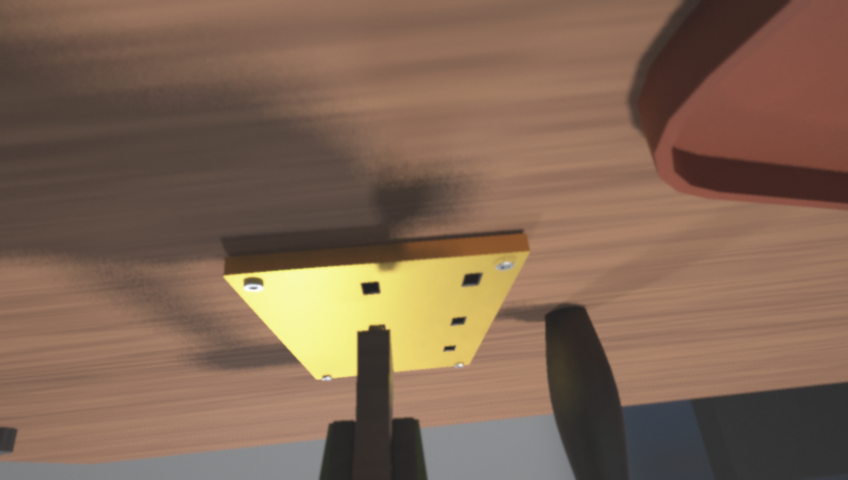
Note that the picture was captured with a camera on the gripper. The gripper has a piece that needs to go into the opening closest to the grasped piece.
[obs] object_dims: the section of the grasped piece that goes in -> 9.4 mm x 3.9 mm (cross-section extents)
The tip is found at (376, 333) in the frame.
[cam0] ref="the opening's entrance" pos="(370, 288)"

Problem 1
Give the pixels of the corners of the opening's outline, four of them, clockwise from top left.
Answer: (361, 282), (377, 281), (379, 293), (364, 294)
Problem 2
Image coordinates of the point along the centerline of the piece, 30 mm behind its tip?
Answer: (375, 446)
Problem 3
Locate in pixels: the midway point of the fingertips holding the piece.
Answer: (375, 431)
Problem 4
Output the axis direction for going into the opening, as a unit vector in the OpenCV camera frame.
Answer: [-0.10, -0.90, 0.42]
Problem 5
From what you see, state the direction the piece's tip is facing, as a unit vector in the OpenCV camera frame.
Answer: [-0.05, -0.73, 0.68]
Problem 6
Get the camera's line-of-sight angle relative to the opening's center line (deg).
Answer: 70 degrees
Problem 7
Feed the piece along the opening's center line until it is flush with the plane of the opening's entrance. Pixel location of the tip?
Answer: (374, 292)
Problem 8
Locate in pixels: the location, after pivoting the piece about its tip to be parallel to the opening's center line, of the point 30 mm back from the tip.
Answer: (384, 455)
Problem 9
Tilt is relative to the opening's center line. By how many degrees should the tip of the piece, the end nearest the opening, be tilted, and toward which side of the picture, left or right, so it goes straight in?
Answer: 4° to the left
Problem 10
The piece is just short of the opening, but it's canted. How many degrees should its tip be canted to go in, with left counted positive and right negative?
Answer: +4°
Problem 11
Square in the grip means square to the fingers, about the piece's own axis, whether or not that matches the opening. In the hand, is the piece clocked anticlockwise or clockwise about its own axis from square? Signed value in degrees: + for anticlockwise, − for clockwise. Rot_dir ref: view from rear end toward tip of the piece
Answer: 0
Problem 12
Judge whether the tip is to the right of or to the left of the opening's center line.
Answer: Right
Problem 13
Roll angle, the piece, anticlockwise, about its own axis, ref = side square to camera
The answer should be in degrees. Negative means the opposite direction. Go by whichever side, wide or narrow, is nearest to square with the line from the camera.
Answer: 4
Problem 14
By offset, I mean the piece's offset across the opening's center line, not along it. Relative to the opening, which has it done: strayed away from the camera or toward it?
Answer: away
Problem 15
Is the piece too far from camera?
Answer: Yes
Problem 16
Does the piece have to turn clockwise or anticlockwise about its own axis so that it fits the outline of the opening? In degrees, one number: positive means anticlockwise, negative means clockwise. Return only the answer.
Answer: 0
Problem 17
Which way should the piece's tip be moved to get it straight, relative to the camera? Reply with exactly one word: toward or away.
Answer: toward
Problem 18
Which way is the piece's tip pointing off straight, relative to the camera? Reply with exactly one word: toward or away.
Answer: away
